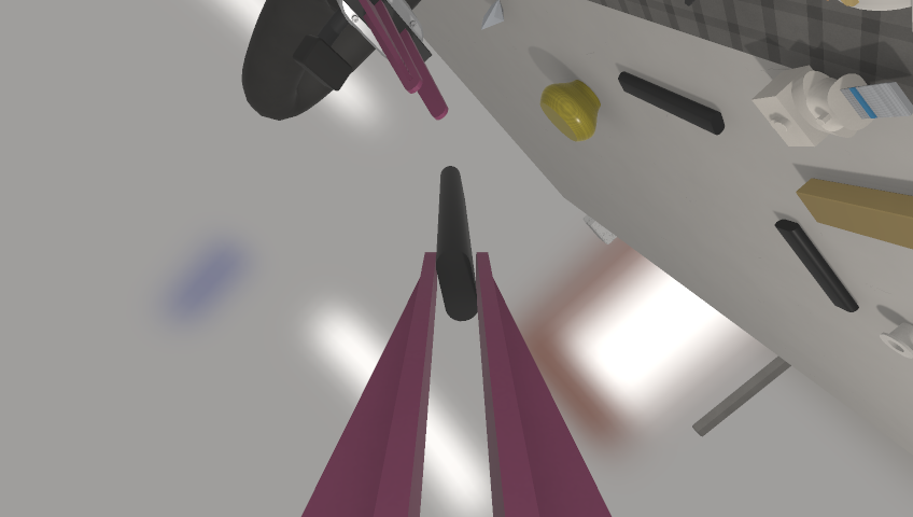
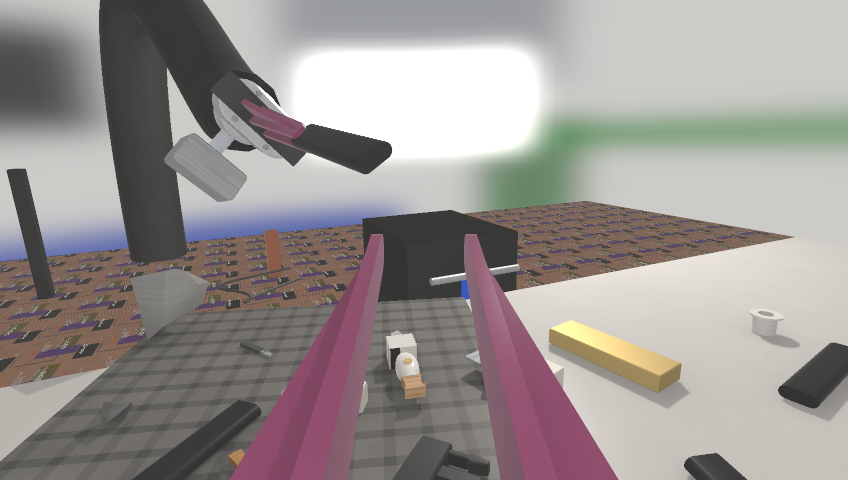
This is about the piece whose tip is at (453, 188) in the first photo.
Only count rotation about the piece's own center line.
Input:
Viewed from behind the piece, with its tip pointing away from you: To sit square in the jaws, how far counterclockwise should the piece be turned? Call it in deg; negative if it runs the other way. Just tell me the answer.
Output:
-11
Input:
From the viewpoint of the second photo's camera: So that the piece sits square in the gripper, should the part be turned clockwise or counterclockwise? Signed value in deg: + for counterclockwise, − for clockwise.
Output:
+11
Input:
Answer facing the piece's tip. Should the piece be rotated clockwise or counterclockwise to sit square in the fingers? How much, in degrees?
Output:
counterclockwise, 11°
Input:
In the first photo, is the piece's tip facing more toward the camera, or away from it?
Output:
away
